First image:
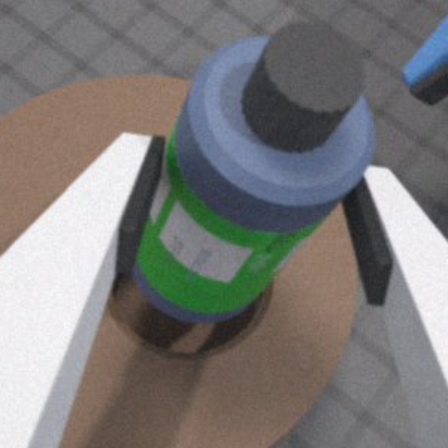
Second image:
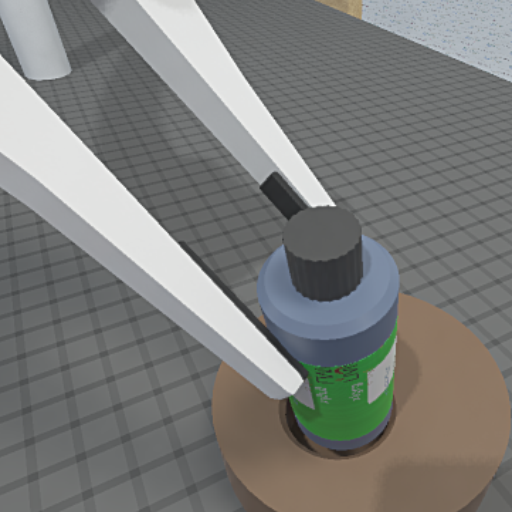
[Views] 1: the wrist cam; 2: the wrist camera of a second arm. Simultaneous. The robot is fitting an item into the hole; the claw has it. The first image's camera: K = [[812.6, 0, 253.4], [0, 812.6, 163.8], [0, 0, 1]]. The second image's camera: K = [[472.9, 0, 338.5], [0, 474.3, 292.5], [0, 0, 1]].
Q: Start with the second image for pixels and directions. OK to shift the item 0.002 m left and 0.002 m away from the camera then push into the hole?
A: Not yet. Swing the item's upper end 4° right and 9° away from the camera, pivoting on its bottom. Then make that move, and push it straight in.

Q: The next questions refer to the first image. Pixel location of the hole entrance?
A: (188, 274)

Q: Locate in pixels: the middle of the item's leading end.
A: (196, 257)

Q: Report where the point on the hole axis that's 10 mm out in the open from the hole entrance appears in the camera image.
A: (190, 256)

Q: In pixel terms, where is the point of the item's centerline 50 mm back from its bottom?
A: (264, 148)

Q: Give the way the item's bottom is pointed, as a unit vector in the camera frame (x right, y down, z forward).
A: [-0.28, 0.46, 0.84]

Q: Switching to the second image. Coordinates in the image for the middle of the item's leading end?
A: (343, 404)

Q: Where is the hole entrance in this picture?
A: (337, 405)

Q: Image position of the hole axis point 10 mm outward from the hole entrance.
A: (338, 386)

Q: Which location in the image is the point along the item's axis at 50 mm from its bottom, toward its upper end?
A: (331, 308)

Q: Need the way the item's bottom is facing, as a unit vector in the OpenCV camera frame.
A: [0.06, 0.62, 0.78]

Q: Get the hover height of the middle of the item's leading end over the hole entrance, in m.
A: 0.004 m

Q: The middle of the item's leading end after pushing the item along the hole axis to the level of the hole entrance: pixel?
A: (342, 411)

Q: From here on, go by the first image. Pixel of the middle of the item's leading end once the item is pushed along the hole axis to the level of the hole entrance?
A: (196, 264)
